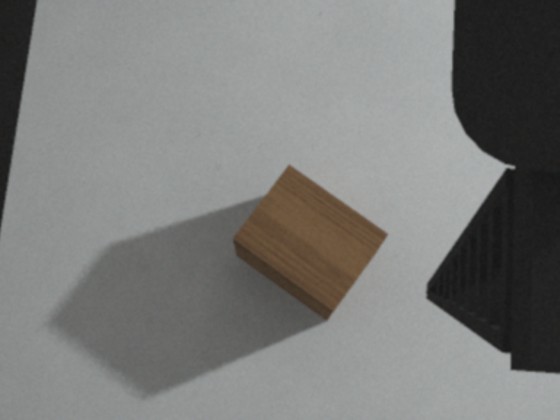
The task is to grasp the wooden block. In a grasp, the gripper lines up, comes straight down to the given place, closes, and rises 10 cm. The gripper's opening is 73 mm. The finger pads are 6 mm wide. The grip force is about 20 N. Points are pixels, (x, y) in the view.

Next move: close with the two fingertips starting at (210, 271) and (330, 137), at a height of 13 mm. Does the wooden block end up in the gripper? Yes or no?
Yes
